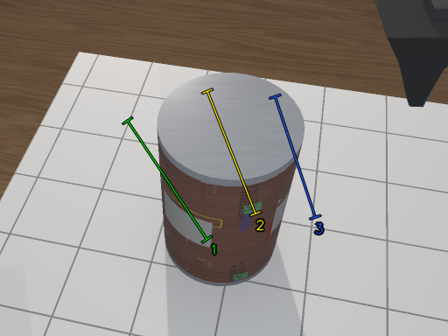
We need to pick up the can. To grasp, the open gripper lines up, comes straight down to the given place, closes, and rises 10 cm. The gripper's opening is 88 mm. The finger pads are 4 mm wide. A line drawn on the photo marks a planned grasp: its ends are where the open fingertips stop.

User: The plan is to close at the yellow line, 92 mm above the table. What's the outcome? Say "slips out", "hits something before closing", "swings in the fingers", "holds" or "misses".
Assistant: holds
